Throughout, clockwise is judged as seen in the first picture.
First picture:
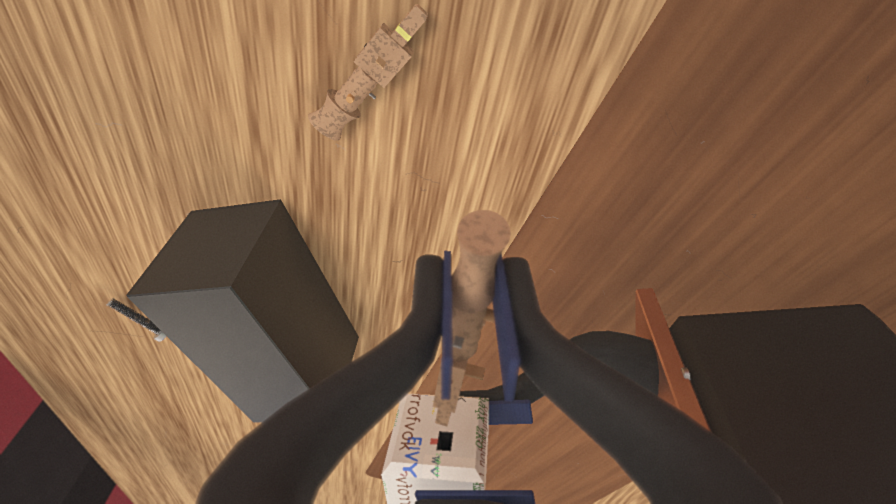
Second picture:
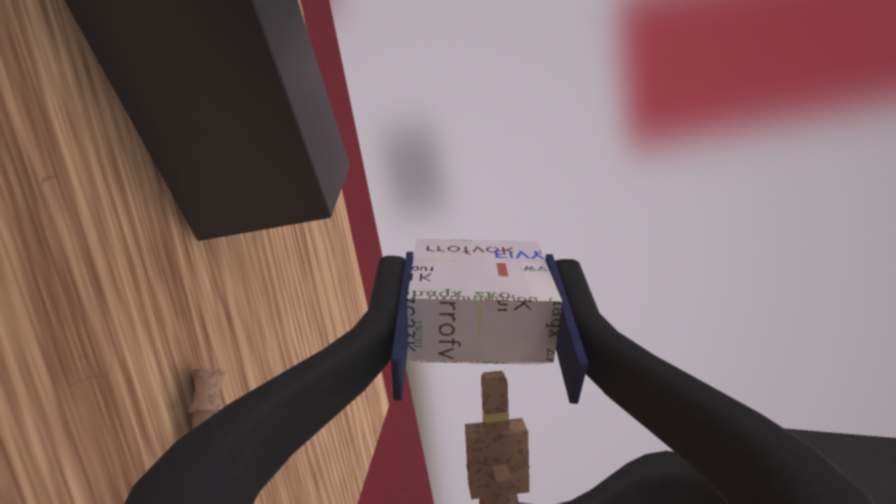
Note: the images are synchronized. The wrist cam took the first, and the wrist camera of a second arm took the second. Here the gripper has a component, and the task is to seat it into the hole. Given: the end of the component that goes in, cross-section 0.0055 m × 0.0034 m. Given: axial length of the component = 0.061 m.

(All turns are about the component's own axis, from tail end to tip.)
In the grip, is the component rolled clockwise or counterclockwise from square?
clockwise

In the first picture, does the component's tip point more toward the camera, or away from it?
away
